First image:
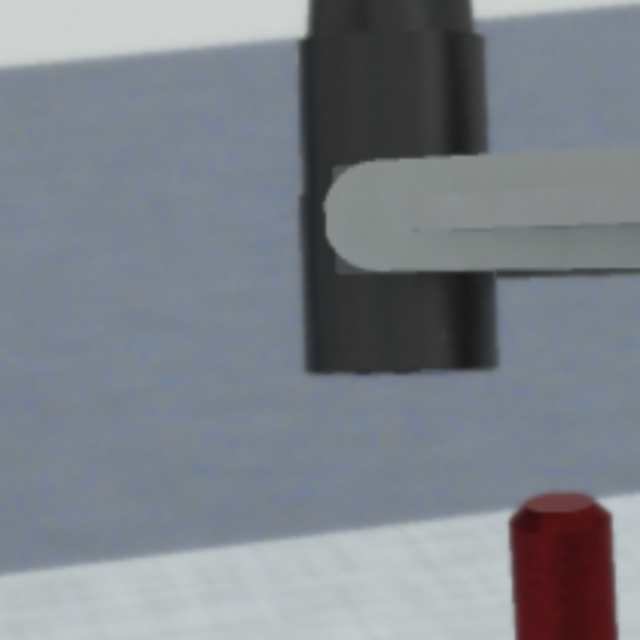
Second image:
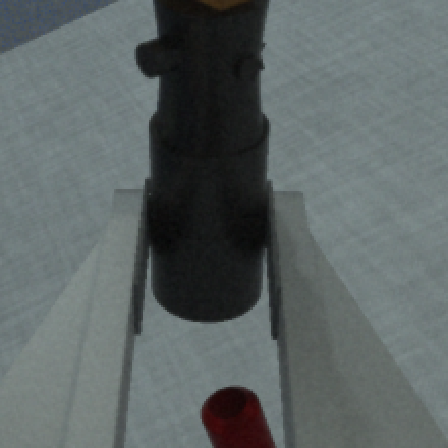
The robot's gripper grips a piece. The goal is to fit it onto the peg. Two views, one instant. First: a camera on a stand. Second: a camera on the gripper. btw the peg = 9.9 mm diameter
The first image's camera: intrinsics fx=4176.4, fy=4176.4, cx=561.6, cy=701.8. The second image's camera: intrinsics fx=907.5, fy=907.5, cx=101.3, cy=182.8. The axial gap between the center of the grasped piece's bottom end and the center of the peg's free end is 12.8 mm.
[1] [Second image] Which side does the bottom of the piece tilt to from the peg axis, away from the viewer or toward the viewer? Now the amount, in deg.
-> 3 degrees away
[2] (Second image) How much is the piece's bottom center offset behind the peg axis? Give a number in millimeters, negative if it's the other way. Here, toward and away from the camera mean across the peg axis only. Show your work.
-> The second image: bottom at (206, 285), peg at (227, 402)
The first image: bottom at (401, 373), peg at (559, 502)
Let g be the gap along the axis, d the offset away from the second image's camera, and s the offset to the right in the second image
s ≈ 3.7 mm
In the second image it looks 18.8 mm out along the axis: 0.68 g + 0.73 d - 0.01 s = 18.8
In the first image it looks 12.9 mm out along the axis: 0.96 g - 0.03 d + 0.29 s = 12.9
Solving: g = 12.8 mm, d = 13.9 mm
Final answer: 13.9
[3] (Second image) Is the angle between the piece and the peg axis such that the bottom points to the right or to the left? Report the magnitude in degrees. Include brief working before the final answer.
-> Bottom at (206, 285)
30 mm back along its center line: (208, 132)
If it were straight, that would be at (151, 140)
The difference has a component of 55.7 px to the right
At about 6.74 px/mm, that's 55.7 / 6.74 = 8.3 mm
Its top leans asin(8.3 / 30) = 16° that way, so its bottom points to the left
Final answer: 16 degrees left
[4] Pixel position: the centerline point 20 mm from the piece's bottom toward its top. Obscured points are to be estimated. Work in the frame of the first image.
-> (394, 159)
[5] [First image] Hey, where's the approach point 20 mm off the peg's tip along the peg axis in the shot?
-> (548, 296)
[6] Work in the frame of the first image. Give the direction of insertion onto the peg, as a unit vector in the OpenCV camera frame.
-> [0.05, 0.94, 0.34]
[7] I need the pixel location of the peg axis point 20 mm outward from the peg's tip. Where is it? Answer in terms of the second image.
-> (192, 315)
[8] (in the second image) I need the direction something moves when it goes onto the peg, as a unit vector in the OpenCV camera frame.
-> [0.33, 0.78, 0.52]
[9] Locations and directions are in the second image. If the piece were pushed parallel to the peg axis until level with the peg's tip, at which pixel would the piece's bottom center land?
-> (226, 339)
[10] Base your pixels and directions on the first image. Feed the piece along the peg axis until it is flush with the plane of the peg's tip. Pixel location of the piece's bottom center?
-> (410, 503)
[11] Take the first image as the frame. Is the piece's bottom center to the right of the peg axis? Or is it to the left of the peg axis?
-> Left
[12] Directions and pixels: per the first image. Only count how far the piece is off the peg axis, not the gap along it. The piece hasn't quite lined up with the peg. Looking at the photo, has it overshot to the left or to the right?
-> It has overshot to the left.
